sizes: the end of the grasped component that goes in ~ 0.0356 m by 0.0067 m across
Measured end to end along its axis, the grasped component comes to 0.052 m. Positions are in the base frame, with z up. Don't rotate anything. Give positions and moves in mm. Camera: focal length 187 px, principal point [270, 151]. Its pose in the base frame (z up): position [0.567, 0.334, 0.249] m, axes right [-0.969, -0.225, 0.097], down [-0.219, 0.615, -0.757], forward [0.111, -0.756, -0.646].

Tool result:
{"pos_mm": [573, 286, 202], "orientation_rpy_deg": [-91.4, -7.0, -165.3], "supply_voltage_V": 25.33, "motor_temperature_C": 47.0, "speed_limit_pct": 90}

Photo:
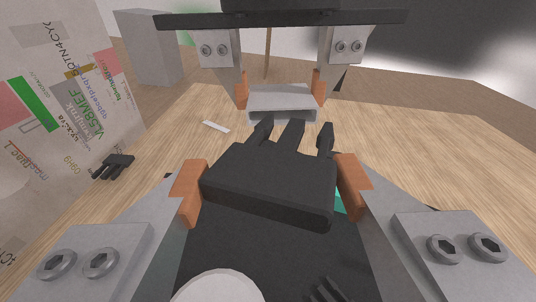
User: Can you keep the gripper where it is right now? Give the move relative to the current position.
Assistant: [0, 0, 0]
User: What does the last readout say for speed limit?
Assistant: 90%
